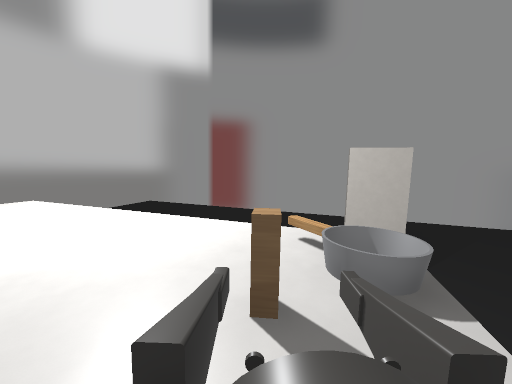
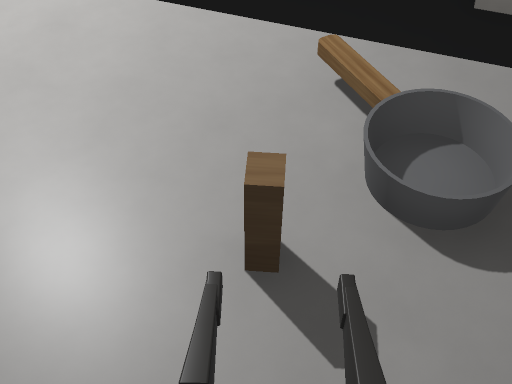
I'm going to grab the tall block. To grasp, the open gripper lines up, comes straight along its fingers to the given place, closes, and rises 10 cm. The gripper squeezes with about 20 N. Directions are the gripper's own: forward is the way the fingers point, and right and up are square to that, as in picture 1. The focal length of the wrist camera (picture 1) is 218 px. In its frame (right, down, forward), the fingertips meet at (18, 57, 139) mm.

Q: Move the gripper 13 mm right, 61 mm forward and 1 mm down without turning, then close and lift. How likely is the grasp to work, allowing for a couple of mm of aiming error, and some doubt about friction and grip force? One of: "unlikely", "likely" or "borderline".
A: borderline

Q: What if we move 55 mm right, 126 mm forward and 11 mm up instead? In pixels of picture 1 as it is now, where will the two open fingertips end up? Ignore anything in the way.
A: (290, 219) and (349, 220)

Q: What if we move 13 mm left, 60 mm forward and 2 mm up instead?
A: (224, 243) and (302, 246)

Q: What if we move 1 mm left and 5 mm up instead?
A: (228, 271) and (339, 275)

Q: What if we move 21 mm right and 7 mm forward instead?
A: (262, 275) and (368, 279)

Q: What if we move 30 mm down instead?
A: (229, 323) and (336, 326)

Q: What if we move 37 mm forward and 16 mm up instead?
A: (236, 237) and (324, 239)

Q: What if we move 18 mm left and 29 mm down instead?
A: (201, 321) and (309, 325)
